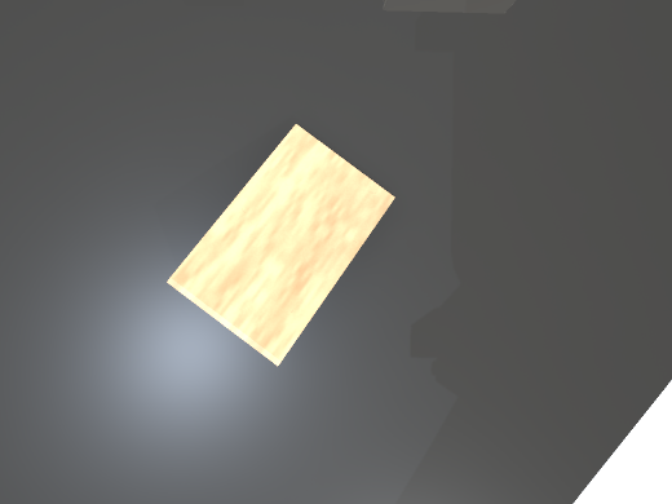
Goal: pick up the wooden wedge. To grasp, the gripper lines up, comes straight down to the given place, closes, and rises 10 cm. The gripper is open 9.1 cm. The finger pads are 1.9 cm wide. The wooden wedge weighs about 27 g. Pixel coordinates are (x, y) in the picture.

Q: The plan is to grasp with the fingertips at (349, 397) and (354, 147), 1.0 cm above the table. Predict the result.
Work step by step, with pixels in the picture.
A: Way in: clear.
The fingers overlap it by 0.5 cm from their tips.
They meet a corner or a slope.
That's too steep for friction to hold.
Answer: It slips out of the fingers as they lift.
